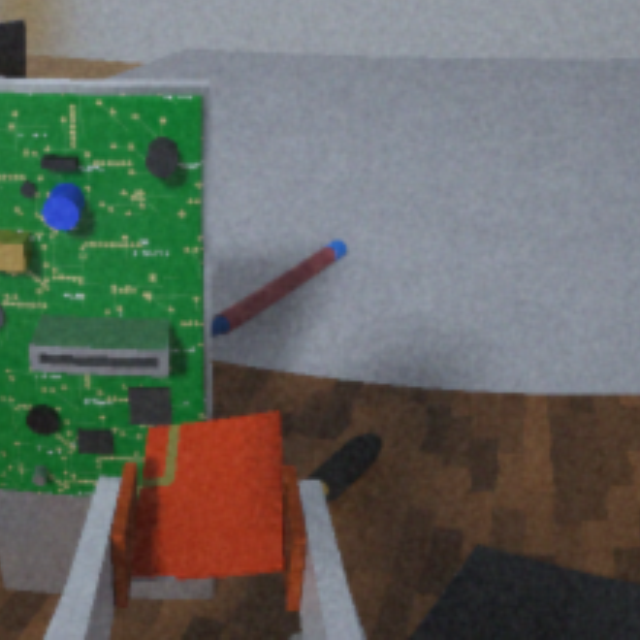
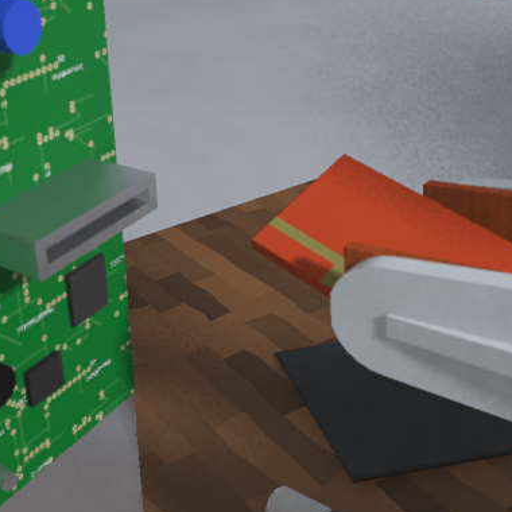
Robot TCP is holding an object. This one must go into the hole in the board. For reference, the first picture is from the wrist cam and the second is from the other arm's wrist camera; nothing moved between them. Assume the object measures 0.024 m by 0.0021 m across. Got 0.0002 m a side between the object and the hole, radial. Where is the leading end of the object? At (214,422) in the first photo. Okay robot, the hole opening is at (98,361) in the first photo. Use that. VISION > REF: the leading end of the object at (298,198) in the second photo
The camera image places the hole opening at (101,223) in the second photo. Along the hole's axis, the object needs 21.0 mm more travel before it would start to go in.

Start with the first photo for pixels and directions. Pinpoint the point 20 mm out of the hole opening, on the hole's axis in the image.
(86,416)
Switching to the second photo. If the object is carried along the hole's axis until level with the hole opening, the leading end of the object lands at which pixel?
(187,172)
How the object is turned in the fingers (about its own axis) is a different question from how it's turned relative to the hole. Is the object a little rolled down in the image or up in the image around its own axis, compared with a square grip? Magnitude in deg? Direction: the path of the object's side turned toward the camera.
down, 16.9°
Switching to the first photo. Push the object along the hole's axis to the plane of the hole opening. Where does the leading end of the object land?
(211,363)
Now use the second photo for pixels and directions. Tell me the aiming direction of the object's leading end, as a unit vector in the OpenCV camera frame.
[-0.71, -0.49, 0.50]
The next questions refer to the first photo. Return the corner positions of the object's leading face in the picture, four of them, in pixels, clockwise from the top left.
(148,426), (279,409), (281,416), (152,433)
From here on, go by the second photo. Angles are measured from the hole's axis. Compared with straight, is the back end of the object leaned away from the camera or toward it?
Away from the camera
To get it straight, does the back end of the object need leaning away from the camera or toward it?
Toward the camera
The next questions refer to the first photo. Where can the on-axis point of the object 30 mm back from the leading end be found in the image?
(206,565)
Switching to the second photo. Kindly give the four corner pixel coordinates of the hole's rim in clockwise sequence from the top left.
(45,249), (148,187), (149,201), (47,264)
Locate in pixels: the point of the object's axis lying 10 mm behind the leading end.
(353,230)
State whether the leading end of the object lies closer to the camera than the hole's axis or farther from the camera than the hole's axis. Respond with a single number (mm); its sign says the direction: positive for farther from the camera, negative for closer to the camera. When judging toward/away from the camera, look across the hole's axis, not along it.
19.8
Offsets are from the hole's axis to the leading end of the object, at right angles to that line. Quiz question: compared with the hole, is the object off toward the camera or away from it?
Away from it
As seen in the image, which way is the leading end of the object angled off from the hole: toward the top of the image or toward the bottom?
top
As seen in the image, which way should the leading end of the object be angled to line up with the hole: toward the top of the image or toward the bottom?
bottom
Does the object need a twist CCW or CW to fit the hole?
It needs a 15.8° twist CW.
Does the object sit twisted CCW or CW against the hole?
It sits twisted 15.8° CCW.
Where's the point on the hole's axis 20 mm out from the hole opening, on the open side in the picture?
(211,257)
